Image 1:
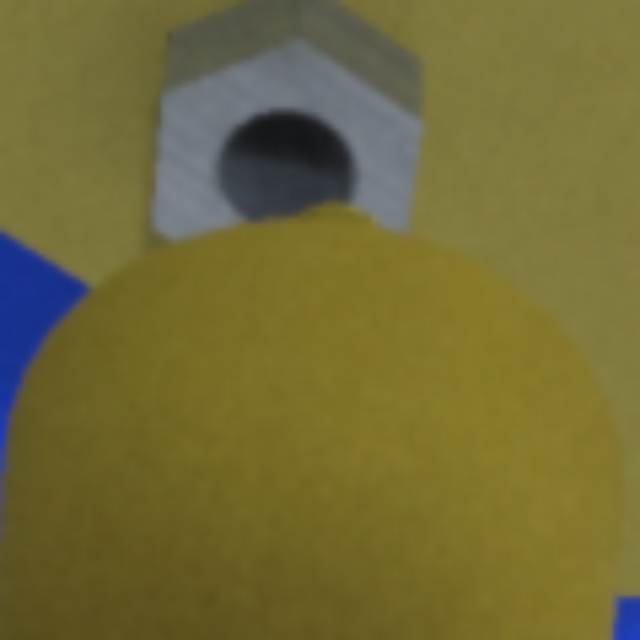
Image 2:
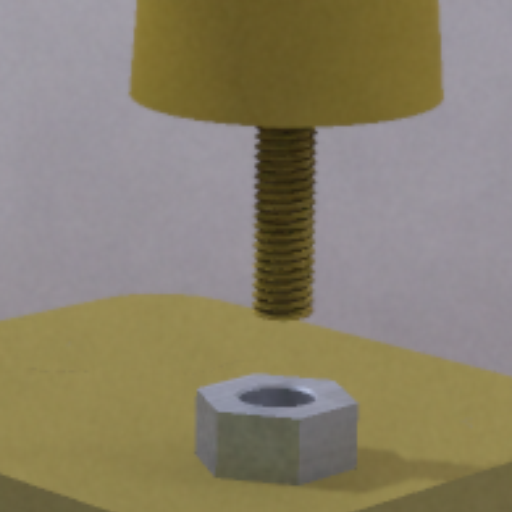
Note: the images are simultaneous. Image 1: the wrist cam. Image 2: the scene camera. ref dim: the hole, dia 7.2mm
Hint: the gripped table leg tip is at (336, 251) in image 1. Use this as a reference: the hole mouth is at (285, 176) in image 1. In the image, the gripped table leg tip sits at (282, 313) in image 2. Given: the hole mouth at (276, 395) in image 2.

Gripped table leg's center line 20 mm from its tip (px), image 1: (315, 481)
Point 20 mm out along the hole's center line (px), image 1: (274, 393)
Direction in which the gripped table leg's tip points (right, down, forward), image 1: [0.04, -0.72, 0.69]
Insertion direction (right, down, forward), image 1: [0.01, -0.72, 0.69]
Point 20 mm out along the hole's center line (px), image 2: (282, 188)
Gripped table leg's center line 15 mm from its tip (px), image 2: (285, 159)
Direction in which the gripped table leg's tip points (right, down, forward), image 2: [-0.03, 0.99, 0.17]
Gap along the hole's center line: 7.3 mm
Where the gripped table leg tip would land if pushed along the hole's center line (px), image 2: (280, 387)
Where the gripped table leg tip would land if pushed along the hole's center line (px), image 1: (338, 176)
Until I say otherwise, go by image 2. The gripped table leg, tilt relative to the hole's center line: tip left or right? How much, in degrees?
1° right
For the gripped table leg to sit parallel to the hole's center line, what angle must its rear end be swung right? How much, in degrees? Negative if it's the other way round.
1
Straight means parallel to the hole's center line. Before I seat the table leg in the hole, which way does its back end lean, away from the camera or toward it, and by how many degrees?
Toward the camera, by 2 degrees.
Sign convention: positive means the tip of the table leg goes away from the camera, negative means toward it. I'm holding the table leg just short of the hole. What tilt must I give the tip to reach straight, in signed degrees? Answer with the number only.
-2
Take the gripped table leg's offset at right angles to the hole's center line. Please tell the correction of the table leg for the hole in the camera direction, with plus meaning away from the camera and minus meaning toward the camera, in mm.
-2.8 mm
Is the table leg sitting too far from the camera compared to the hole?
Yes
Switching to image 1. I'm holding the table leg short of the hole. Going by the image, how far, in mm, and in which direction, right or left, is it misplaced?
2.8 mm, right
